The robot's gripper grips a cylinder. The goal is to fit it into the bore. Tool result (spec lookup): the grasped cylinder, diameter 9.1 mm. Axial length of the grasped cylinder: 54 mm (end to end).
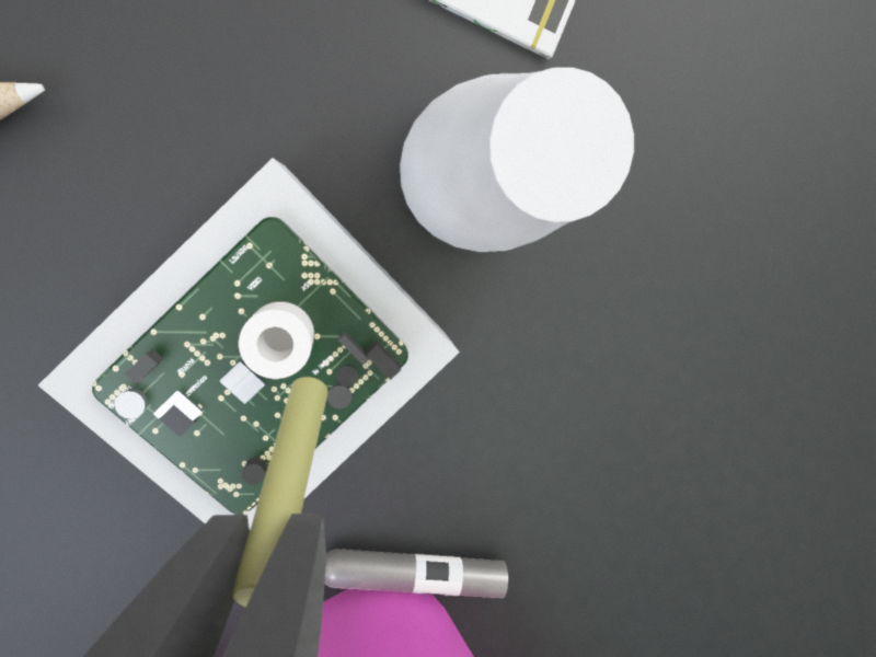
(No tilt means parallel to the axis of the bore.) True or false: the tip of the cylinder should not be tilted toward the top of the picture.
True

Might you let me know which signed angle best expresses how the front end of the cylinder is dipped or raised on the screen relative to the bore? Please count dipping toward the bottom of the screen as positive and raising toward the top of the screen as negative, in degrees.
-29°

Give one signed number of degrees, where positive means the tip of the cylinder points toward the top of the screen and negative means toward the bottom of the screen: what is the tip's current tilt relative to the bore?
29

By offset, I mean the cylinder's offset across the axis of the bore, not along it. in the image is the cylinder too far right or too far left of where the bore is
too far right

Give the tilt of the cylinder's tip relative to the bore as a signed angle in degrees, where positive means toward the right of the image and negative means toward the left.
+8°

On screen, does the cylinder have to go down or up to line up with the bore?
Up

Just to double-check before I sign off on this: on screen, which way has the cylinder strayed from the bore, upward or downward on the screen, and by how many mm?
Downward, 9 mm

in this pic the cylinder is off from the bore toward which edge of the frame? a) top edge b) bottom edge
b
